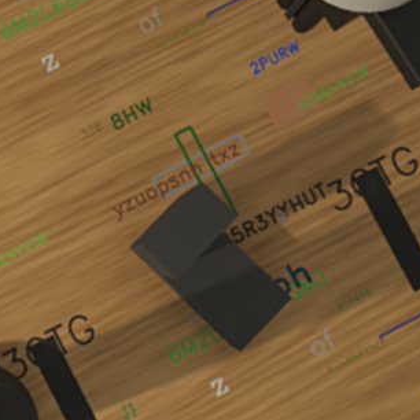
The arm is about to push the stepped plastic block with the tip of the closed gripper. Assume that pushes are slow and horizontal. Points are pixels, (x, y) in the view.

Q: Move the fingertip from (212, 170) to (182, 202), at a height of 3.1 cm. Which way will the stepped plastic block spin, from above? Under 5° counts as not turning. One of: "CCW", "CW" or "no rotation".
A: CCW
